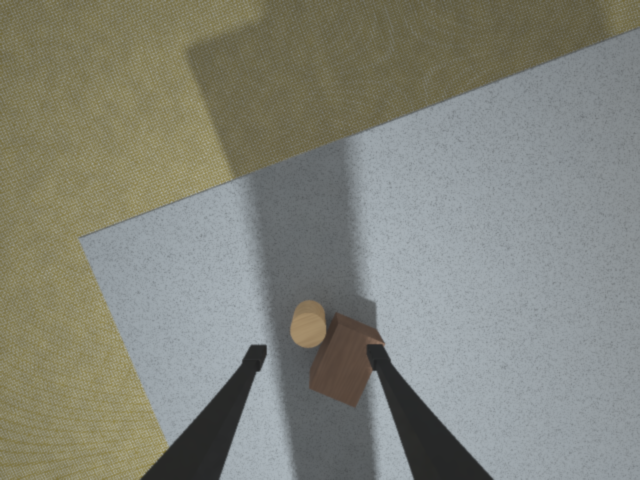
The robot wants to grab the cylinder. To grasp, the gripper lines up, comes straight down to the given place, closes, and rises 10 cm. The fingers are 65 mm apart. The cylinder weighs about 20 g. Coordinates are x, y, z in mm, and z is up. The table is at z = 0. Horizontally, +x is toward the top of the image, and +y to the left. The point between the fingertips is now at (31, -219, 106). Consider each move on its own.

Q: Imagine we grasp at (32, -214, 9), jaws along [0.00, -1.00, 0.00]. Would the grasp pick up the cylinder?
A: No.

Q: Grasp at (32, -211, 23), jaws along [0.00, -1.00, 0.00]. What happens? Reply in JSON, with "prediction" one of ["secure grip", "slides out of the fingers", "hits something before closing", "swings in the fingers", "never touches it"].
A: {"prediction": "slides out of the fingers"}

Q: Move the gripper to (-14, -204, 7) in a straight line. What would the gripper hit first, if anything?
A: The block

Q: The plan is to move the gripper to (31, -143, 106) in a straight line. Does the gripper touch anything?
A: No.

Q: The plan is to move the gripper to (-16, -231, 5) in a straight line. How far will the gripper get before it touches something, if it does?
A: About 82 mm
